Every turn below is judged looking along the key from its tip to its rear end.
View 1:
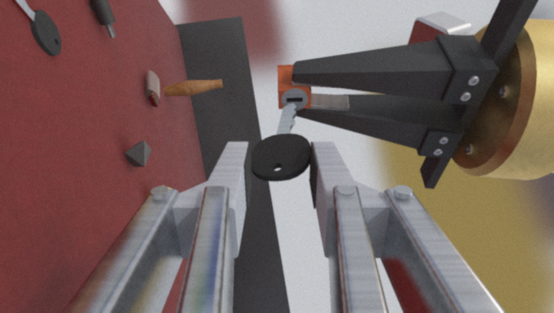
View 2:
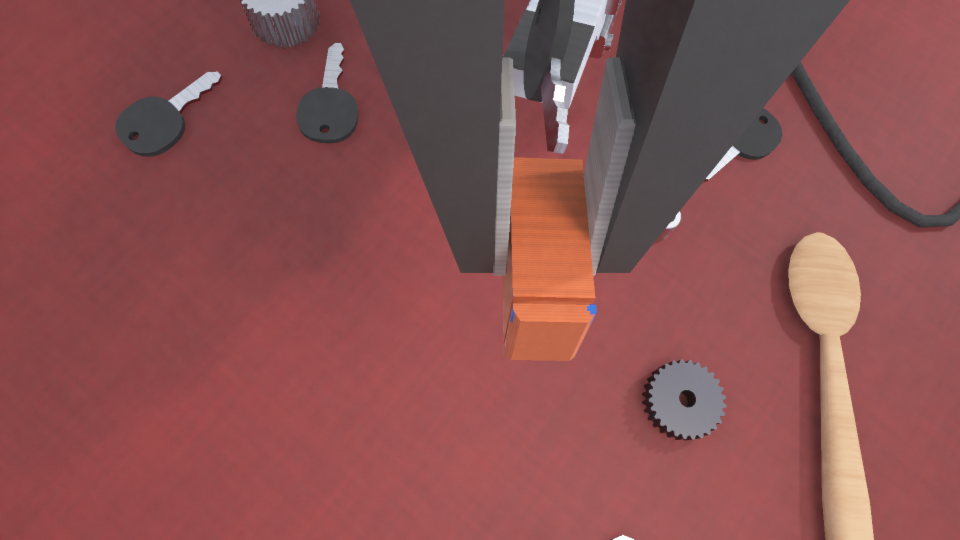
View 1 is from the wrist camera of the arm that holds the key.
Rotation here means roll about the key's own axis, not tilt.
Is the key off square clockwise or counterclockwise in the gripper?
Clockwise
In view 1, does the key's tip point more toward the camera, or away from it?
Away
